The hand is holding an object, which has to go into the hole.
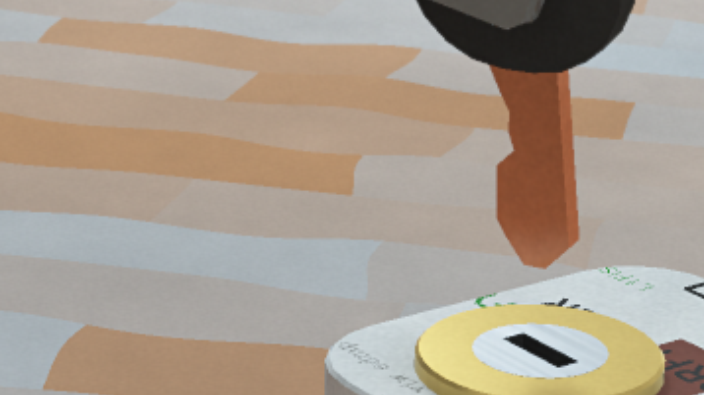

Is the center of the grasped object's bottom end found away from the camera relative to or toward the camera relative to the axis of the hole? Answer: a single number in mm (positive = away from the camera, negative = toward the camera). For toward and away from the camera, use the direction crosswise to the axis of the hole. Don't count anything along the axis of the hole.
+0.7
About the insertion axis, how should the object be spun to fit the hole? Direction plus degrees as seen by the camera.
CW 21°
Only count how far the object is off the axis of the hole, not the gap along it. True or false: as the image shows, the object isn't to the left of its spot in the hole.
False
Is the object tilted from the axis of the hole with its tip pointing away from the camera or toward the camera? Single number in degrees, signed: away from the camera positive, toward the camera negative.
+6
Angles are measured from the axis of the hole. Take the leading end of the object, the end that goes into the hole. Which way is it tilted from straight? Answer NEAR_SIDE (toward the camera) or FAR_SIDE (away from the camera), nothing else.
FAR_SIDE
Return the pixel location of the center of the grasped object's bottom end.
x=539, y=262
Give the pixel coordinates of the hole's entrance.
x=540, y=350
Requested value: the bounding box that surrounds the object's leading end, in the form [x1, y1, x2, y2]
[523, 255, 555, 269]
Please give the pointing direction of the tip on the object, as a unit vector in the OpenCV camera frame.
[0.06, 0.88, 0.47]
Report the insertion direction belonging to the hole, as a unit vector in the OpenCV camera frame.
[-0.06, 0.92, 0.39]
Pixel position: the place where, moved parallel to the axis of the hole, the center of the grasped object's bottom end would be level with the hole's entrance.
x=534, y=347
